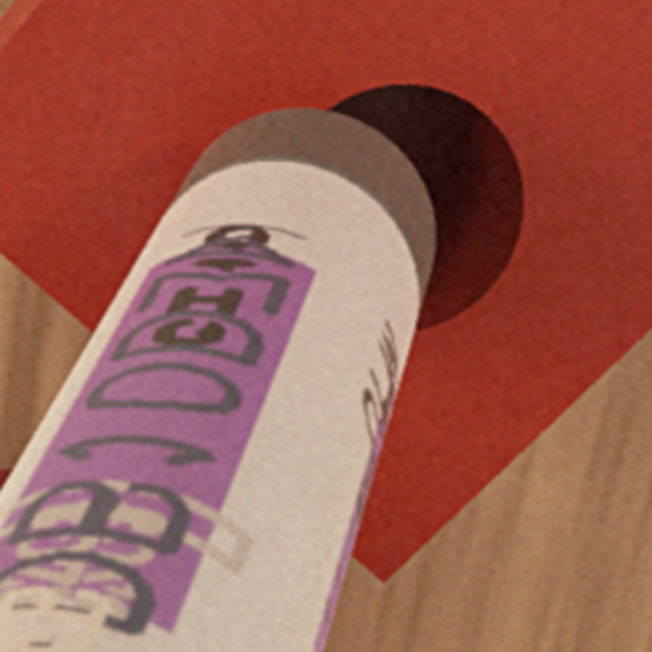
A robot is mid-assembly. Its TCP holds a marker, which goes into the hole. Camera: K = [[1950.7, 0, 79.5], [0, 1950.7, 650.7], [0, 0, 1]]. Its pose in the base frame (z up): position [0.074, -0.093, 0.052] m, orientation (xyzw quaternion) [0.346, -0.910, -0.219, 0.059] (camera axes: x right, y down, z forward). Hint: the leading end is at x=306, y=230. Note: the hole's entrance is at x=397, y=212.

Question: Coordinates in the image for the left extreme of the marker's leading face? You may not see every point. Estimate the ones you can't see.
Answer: x=194, y=220
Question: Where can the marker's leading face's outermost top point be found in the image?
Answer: x=309, y=118
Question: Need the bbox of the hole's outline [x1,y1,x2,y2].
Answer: [271, 84, 523, 334]
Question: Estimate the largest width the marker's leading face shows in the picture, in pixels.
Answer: 230 px
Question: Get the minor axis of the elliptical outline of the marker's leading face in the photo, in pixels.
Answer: 215 px
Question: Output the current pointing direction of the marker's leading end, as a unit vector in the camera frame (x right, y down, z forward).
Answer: [0.25, -0.55, 0.80]
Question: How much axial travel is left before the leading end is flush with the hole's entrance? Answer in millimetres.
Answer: Unclear when looking along the axis: probably 0 to 16 mm. A look from the side would settle it.
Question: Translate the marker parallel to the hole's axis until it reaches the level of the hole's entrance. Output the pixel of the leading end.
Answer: x=298, y=199
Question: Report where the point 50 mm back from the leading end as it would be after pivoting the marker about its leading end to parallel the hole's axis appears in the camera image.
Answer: x=372, y=498
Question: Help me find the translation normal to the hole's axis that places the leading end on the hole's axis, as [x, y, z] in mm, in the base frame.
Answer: [-6.0, -4.1, 0.0]
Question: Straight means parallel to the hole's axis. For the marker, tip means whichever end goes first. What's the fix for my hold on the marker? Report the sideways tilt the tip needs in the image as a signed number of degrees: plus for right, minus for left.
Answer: -12°
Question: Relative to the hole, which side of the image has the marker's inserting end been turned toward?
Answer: Right
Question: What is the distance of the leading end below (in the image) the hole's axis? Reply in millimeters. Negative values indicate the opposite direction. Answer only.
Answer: -0.9
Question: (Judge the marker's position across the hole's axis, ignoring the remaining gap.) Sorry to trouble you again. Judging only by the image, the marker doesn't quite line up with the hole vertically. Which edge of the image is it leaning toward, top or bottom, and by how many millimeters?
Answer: Top, 0.9 mm
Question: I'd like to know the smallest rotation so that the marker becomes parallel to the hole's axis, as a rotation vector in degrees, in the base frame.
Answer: [14, -4, 0]
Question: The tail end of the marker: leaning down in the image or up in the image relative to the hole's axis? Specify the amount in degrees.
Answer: down, 8°
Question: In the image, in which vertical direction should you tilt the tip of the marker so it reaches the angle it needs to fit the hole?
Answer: Down
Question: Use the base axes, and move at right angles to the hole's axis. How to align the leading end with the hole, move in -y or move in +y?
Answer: -y
